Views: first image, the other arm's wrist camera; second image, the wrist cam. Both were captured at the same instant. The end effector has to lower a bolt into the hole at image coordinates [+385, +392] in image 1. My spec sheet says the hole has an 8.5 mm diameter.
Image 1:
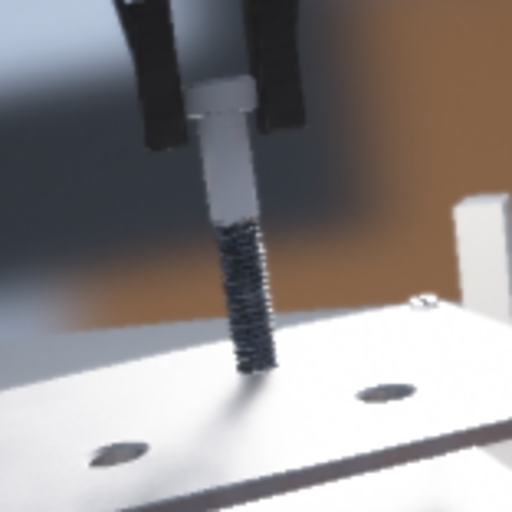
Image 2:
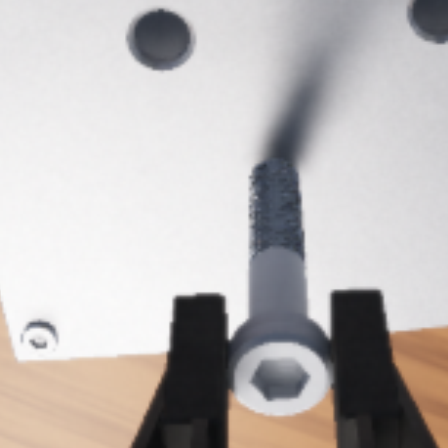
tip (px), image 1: (258, 369)
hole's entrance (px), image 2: (161, 38)
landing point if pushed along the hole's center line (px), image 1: (259, 376)

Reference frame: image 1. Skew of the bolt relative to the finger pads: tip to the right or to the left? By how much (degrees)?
0°

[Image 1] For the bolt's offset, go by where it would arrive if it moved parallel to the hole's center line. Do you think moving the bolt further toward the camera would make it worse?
No

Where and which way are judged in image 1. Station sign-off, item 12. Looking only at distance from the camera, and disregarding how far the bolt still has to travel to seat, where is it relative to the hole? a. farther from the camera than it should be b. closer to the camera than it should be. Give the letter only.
a
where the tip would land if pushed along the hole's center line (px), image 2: (274, 176)
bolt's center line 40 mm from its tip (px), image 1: (223, 134)
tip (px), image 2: (274, 180)
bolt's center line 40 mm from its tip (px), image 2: (278, 335)
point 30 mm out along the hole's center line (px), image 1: (362, 193)

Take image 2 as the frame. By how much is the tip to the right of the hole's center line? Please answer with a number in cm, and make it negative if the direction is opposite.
1.82

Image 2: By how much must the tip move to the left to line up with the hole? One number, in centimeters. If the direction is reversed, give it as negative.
1.82
